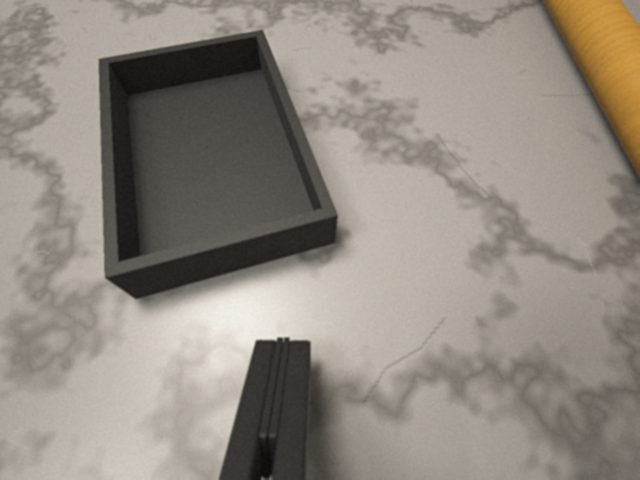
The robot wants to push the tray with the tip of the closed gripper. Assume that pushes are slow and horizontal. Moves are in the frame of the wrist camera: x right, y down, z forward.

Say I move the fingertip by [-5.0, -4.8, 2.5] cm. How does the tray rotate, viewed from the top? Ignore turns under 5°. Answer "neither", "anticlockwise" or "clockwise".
clockwise

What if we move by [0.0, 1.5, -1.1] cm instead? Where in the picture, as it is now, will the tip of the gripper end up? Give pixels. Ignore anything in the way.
[280, 428]

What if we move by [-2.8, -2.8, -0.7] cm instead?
[179, 262]
